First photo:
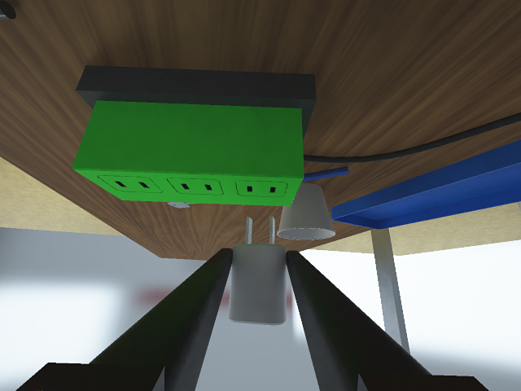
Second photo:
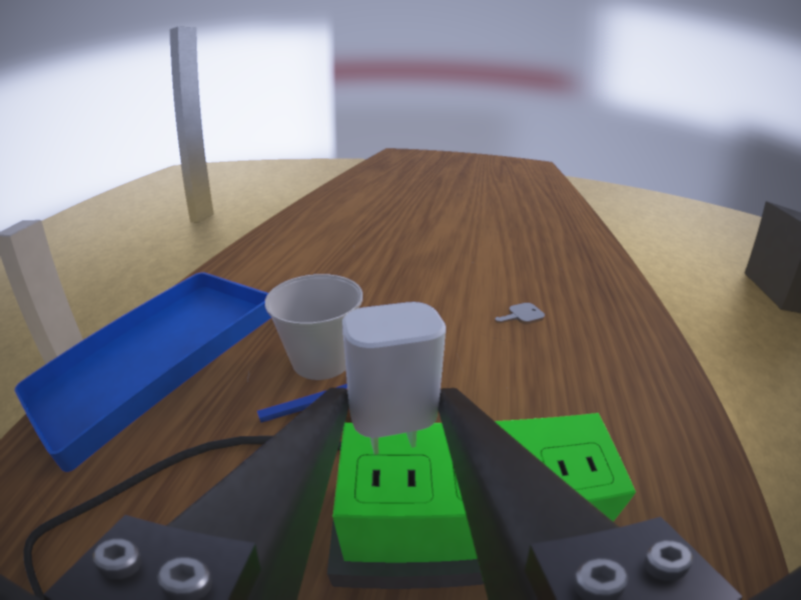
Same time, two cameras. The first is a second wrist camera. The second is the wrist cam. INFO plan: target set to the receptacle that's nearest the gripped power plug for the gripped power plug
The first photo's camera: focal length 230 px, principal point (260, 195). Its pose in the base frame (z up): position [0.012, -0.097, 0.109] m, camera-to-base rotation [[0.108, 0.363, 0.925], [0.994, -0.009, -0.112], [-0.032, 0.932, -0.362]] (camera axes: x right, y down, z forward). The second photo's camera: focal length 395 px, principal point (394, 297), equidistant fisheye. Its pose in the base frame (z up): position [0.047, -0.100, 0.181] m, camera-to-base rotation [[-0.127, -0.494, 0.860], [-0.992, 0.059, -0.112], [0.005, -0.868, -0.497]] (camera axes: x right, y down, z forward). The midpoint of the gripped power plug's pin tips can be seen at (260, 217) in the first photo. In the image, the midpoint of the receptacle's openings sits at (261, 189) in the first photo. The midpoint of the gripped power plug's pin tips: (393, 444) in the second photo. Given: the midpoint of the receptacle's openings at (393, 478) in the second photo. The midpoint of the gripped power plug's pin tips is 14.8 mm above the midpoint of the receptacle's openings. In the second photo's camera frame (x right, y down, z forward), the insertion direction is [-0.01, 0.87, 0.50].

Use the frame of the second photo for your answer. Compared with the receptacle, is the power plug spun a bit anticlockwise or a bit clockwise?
anticlockwise

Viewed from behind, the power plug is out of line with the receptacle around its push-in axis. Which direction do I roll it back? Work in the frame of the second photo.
Clockwise

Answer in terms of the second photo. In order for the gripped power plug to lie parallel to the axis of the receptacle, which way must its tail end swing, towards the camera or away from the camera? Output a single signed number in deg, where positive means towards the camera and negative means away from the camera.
1

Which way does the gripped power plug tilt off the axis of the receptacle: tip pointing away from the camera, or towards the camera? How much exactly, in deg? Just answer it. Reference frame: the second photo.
1° towards
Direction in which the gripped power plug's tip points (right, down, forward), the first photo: [0.03, -0.94, 0.34]
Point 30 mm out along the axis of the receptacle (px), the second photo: (394, 424)
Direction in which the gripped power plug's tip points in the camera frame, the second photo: [0.00, 0.88, 0.47]
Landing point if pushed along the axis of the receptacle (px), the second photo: (393, 469)
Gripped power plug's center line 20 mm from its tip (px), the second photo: (393, 402)
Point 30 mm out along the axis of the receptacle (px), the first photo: (259, 244)

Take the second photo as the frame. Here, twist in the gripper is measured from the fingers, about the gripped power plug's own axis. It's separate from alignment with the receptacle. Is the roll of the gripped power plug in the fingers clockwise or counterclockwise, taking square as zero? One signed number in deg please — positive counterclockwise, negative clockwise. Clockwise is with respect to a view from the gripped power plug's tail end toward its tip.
14
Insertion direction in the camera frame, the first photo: [0.03, -0.93, 0.36]
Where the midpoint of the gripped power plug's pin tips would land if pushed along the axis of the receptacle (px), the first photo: (261, 192)

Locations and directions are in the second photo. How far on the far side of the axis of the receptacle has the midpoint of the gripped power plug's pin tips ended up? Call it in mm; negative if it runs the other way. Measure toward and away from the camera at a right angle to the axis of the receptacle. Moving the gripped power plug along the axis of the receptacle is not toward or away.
4.0

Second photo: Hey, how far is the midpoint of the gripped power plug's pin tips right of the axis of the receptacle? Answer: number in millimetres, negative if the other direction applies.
-0.3
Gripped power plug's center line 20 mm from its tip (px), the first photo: (259, 255)

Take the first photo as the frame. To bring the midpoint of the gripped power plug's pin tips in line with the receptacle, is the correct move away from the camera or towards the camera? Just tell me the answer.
Towards

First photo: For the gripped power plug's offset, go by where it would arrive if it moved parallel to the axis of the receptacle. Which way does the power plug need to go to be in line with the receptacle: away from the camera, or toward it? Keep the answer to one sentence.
It needs to go toward the camera.
